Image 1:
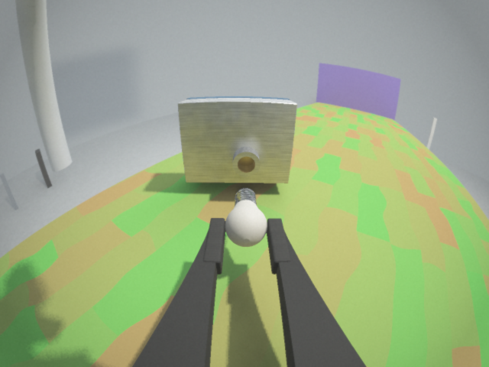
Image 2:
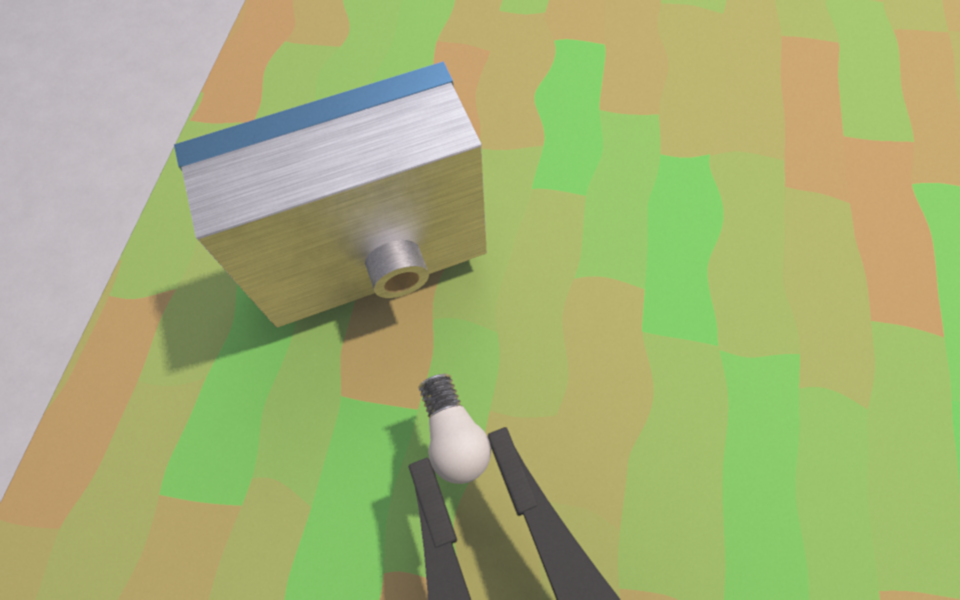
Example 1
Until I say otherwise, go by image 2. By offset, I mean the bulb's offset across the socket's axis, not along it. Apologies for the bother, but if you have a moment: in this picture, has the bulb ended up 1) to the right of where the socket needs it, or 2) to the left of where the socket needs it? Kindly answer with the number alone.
2
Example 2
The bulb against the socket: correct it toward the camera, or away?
toward the camera
